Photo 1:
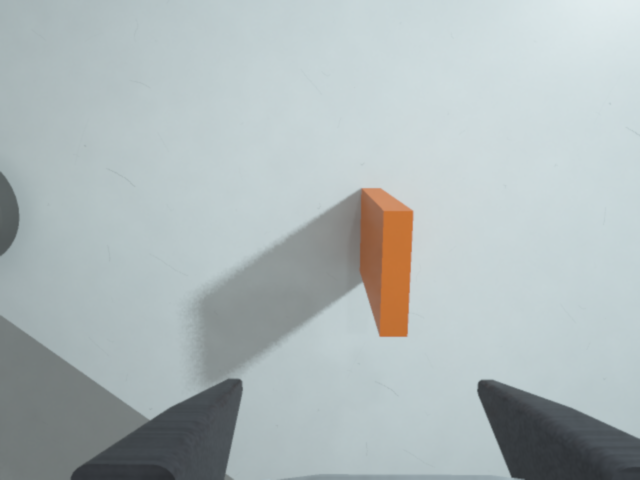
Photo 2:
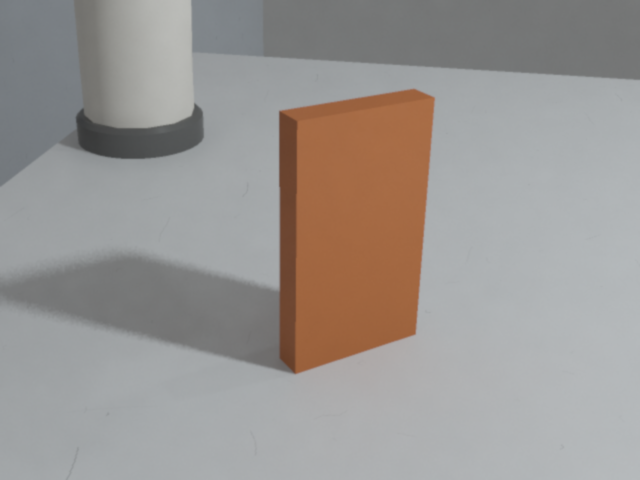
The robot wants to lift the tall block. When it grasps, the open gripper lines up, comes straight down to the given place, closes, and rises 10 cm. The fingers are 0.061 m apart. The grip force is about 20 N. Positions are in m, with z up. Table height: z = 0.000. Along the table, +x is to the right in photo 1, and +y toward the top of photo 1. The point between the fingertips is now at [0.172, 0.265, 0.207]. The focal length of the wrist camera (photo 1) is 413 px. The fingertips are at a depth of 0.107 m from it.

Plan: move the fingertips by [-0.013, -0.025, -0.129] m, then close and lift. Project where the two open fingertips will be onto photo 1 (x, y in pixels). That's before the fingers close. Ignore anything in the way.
[264, 299] and [369, 299]

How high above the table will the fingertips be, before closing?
0.078 m

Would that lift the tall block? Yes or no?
No
